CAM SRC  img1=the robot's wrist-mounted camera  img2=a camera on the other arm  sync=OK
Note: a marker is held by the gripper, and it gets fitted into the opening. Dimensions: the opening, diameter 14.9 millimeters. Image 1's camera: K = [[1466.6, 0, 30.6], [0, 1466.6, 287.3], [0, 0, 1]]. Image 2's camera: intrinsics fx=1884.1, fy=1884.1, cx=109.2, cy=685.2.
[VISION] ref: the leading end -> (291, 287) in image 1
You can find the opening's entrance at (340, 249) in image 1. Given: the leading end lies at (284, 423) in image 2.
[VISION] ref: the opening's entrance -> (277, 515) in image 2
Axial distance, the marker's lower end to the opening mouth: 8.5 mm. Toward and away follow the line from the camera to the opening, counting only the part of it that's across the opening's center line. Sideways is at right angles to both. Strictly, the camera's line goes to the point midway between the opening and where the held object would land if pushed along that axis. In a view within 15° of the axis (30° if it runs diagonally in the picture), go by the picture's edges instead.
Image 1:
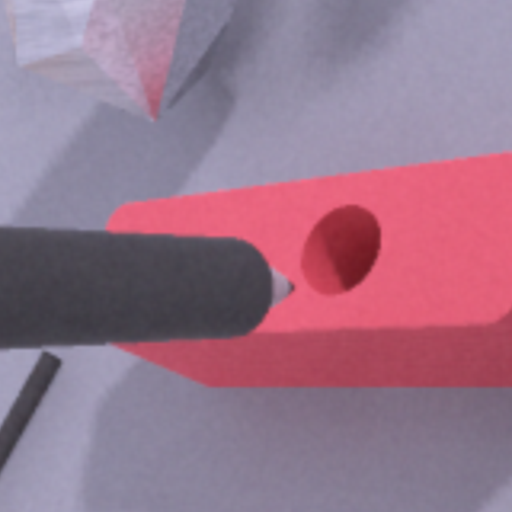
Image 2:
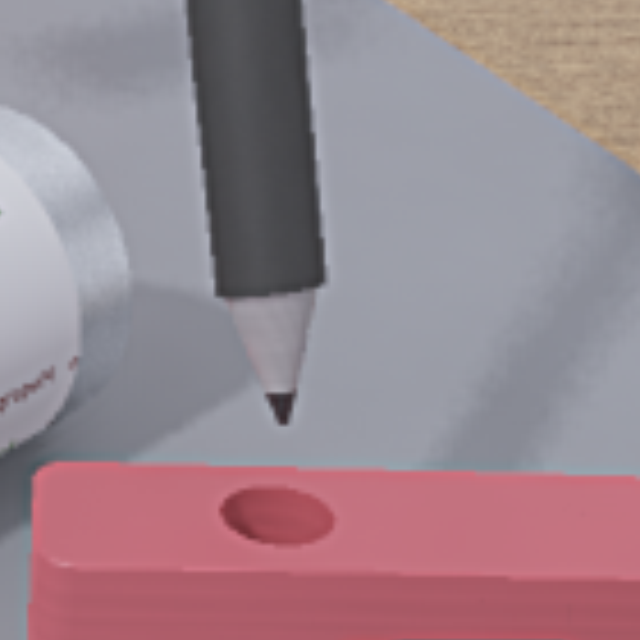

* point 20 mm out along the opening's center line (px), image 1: (258, 203)
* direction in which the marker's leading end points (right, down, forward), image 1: [0.64, 0.00, 0.77]
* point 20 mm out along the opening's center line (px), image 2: (296, 375)
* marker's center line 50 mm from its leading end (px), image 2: (245, 20)
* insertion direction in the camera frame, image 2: [-0.06, 0.81, 0.59]
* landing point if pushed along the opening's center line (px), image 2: (276, 480)
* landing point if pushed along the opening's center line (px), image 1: (325, 305)
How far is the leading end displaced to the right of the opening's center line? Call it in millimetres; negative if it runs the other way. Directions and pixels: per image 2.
-1
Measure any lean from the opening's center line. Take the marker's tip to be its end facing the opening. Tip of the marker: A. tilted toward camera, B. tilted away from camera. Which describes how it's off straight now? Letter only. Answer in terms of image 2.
A
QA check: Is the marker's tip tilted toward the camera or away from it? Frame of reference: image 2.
The tip is tilted 17° toward the camera.
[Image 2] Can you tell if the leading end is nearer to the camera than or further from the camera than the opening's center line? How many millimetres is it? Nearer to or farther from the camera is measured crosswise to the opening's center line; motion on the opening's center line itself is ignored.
further, 9 mm
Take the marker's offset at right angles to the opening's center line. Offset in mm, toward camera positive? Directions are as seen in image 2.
-9 mm
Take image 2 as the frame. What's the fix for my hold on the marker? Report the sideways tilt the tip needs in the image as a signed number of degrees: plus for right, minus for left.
-13°
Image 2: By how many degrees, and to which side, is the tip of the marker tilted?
13° to the right
